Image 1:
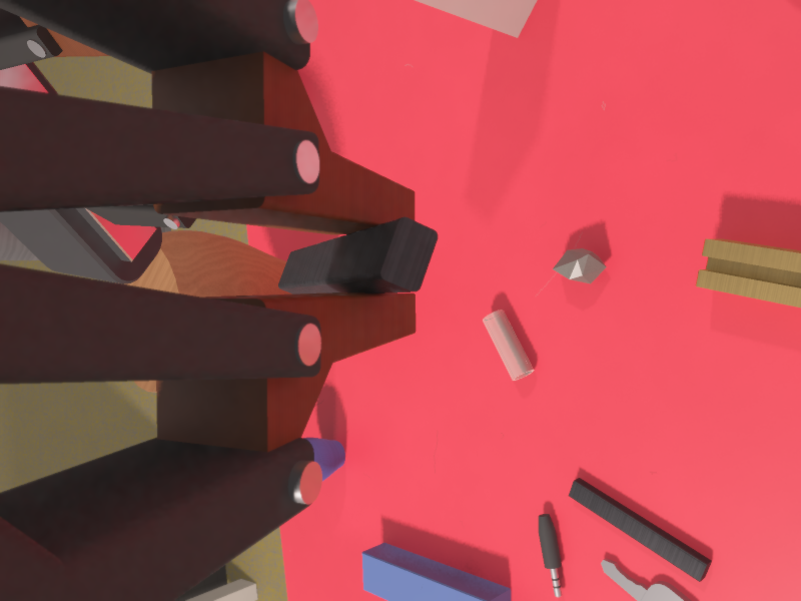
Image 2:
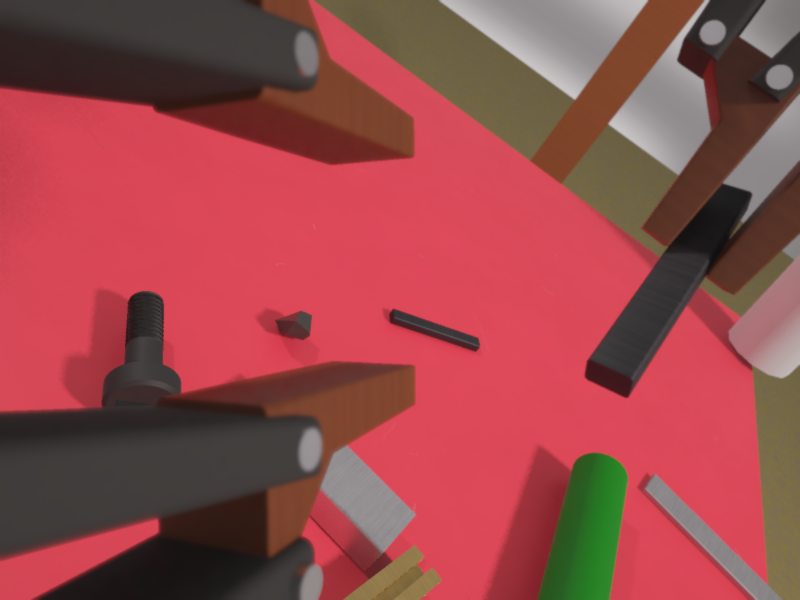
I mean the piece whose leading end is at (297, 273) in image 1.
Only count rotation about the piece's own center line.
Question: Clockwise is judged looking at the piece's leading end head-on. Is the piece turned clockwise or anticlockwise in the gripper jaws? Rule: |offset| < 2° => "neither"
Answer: anticlockwise

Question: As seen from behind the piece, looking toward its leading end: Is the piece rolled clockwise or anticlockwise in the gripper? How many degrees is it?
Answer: 22° clockwise

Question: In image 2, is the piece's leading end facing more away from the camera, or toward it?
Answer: toward
